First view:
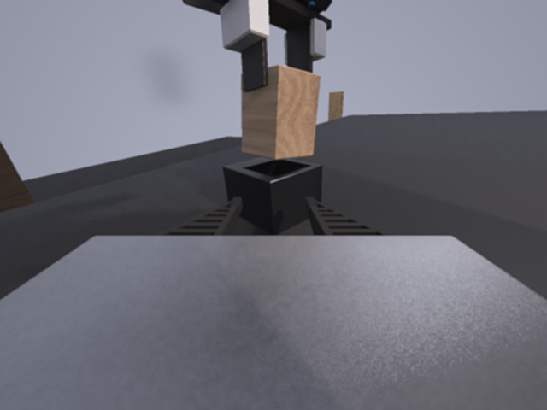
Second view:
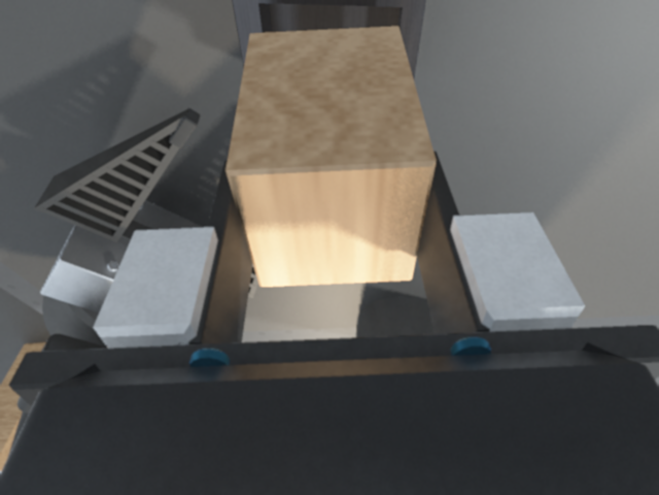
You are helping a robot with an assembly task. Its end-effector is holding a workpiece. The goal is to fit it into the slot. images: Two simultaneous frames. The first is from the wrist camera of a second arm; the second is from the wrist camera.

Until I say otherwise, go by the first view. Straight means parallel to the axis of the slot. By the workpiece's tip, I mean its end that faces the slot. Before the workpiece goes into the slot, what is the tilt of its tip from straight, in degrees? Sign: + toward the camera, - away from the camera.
+4.5°
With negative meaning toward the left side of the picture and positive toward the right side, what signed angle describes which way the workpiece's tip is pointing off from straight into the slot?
-5.6°
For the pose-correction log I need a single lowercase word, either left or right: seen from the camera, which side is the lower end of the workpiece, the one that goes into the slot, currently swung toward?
left
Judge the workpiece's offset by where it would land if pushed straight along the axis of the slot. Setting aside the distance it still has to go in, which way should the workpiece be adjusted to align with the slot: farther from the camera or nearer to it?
Farther
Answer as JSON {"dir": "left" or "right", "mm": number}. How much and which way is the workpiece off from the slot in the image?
{"dir": "right", "mm": 0.8}
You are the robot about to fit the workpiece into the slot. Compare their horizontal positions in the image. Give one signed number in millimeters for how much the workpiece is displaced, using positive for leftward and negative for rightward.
-0.8 mm
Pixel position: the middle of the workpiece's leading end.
(277, 154)
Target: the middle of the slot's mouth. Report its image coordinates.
(276, 166)
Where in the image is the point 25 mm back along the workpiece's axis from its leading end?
(278, 120)
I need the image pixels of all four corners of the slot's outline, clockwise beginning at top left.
(242, 168), (278, 158), (312, 165), (274, 177)
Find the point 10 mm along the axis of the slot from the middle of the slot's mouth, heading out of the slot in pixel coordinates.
(276, 154)
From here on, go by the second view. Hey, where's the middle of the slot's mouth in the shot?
(330, 73)
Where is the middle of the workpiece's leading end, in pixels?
(327, 95)
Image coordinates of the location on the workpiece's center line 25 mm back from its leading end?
(329, 147)
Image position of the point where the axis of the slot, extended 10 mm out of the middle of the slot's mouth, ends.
(327, 90)
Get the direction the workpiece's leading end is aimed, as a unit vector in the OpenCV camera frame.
[-0.03, -0.78, 0.62]
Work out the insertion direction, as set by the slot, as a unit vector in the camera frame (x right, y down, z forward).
[0.09, -0.78, 0.62]
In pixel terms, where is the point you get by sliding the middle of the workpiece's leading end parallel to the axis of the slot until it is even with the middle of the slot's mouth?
(330, 77)
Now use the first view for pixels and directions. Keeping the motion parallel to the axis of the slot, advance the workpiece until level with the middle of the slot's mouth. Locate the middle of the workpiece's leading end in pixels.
(277, 167)
